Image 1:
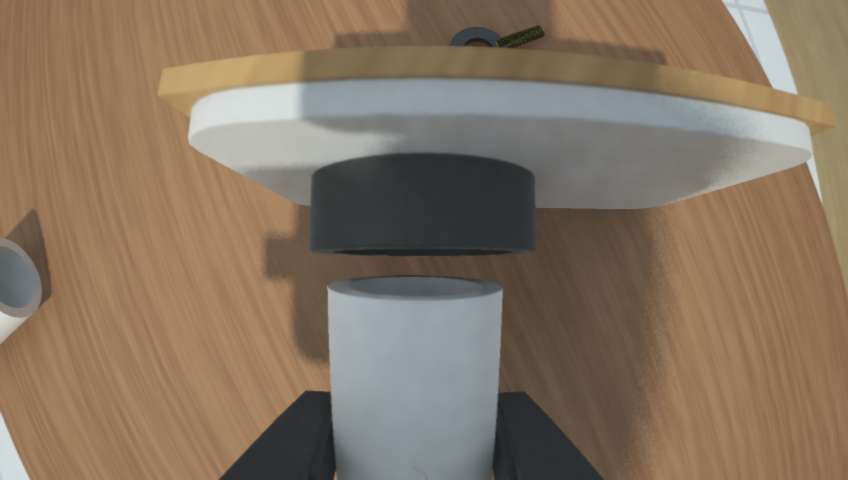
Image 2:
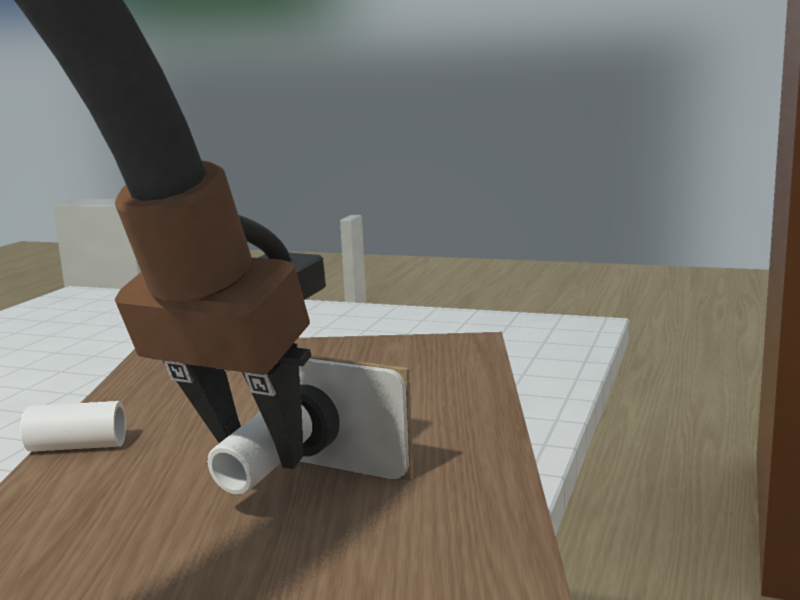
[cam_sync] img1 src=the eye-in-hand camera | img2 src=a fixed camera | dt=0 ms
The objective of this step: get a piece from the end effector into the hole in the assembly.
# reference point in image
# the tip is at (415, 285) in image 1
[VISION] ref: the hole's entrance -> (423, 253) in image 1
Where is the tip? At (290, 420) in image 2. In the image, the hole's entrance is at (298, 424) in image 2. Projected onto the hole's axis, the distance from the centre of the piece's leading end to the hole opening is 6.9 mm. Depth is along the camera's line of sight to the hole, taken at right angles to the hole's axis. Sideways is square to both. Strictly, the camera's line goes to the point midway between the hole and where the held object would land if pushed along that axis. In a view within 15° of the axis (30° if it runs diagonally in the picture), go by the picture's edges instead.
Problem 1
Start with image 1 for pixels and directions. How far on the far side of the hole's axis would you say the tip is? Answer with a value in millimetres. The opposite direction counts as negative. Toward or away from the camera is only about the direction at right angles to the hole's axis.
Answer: -5.9
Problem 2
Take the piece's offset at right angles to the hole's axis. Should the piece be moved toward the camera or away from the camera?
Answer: away from the camera
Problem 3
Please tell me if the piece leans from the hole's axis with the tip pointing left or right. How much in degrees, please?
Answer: right, 1°
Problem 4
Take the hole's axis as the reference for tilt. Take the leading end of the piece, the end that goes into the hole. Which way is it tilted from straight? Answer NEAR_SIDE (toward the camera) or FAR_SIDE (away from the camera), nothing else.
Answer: NEAR_SIDE
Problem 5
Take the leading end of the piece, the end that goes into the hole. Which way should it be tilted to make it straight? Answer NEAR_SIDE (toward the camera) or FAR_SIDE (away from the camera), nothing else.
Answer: FAR_SIDE
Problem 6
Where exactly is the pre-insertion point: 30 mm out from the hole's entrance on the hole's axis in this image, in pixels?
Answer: (423, 386)
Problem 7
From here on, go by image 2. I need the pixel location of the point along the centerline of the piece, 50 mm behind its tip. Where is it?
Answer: (248, 454)
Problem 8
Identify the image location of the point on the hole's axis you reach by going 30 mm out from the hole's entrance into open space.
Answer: (274, 440)
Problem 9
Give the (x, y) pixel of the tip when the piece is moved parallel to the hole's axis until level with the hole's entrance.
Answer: (296, 416)
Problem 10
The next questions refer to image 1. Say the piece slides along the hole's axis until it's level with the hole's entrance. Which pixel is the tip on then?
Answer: (415, 251)
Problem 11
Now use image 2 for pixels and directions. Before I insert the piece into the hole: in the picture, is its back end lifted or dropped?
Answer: Dropped
